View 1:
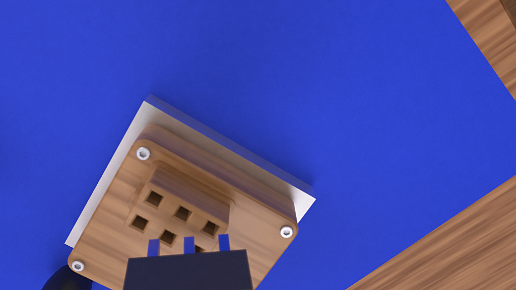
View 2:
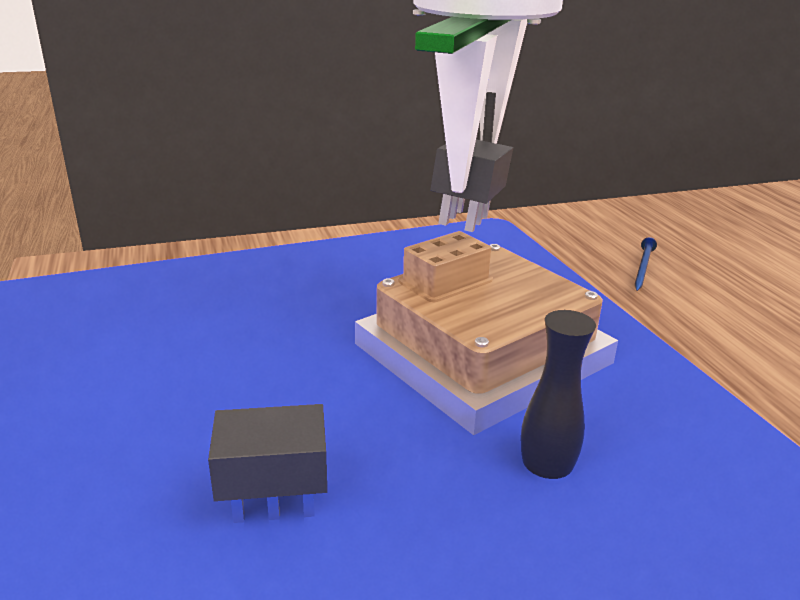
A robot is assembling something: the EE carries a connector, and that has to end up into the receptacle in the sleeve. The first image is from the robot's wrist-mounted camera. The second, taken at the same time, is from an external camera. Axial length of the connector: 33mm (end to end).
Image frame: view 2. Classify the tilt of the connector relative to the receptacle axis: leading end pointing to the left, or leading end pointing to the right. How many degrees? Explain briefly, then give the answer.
Leading end at [463, 220]
30 mm back along its center line: [475, 154]
If it were straight, that would be at [468, 155]
The difference has a component of 7.3 px to the right
At about 2.32 px/mm, that's 7.3 / 2.32 = 3.1 mm
Its back end leans asin(3.1 / 30) = 6° that way, so its leading end points to the left
=> 6° left
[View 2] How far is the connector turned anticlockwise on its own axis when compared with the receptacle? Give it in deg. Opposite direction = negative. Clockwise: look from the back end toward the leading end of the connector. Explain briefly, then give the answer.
Across its leading end, its midline runs from [447, 216] to [480, 224]
Matched to the receptacle, that would run from [452, 214] to [475, 226]
So it's rolled about 32° anticlockwise
=> +32
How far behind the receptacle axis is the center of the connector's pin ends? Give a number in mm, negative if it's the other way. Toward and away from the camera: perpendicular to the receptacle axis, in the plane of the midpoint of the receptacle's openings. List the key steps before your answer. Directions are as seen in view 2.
View 2: leading end at [463, 220], receptacle at [447, 247]
View 1: leading end at [190, 254], receptacle at [175, 226]
Let g be the gap along the axis, d the offset away from view 2's camera, and s the offset to the right in view 2
s ≈ 6.2 mm
In view 2 it looks 12.4 mm out along the axis: 0.91 g + 0.42 d = 12.4
In view 1 it looks 7.9 mm across the axis (right is positive): 0.84 d + 0.54 s = 7.9
Solving: g = 11.1 mm, d = 5.4 mm
=> +5.4
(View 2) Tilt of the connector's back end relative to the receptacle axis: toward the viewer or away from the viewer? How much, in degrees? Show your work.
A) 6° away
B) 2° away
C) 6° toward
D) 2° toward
Leading end at [463, 220]
30 mm back along its center line: [475, 154]
If it were straight, that would be at [468, 155]
The difference has a component of 2.1 px away from the viewer
At about 0.71 px/mm, that's 2.1 / 0.71 = 3.0 mm
Its back end leans asin(3.0 / 30) = 6° that way, so its leading end points toward the viewer
=> A
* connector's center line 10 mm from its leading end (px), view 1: [190, 273]
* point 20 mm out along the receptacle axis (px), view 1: [166, 258]
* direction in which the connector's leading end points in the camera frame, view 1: [-0.12, -0.42, 0.90]
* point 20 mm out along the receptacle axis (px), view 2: [450, 205]
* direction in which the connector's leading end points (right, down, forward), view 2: [-0.14, 0.91, 0.40]
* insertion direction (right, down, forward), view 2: [-0.02, 0.88, 0.48]
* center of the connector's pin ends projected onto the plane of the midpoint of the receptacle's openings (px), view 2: [461, 243]
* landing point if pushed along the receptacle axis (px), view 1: [194, 237]
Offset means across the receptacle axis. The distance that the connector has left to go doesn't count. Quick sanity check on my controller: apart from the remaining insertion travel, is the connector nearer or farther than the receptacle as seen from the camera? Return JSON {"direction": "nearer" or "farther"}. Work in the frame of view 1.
{"direction": "farther"}
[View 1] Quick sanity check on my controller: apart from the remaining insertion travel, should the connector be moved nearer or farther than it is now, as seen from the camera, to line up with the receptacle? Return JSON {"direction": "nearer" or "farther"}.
{"direction": "nearer"}
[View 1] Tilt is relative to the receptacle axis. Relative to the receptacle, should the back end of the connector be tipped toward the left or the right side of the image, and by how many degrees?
Toward the left side, 8 degrees
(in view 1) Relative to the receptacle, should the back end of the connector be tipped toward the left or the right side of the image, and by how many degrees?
Toward the left side, 8 degrees
